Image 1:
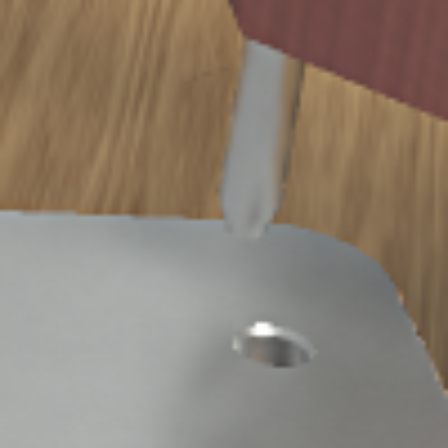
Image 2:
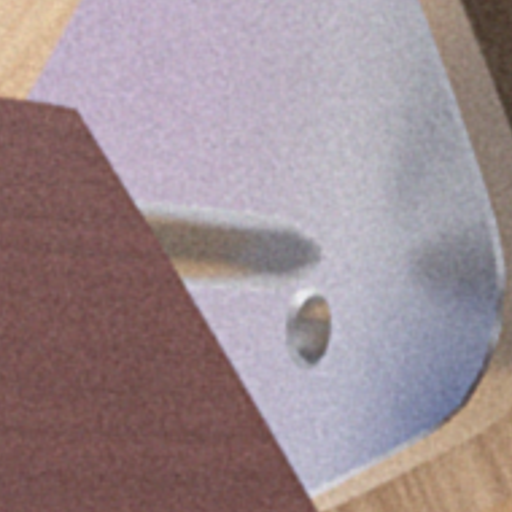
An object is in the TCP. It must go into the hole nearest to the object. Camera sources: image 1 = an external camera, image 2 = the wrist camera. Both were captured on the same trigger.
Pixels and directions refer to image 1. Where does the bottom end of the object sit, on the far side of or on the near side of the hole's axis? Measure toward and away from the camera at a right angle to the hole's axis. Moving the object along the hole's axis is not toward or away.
Far side
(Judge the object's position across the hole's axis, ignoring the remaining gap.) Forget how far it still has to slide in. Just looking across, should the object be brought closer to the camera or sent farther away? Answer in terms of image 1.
closer
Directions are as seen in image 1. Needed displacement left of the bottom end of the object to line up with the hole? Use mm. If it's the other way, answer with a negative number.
-4.3
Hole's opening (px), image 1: (273, 346)
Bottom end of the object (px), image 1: (244, 231)
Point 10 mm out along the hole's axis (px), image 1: (289, 247)
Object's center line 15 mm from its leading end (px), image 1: (268, 85)
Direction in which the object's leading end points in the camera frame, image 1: [-0.15, 0.93, 0.35]
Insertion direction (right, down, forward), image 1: [-0.15, 0.93, 0.35]
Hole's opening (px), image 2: (307, 328)
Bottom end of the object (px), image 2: (310, 256)
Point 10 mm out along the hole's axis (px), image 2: (212, 323)
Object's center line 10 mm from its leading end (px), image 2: (203, 247)
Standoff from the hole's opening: 6.1 mm
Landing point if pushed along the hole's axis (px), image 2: (369, 260)
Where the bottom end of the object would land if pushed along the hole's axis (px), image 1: (235, 290)
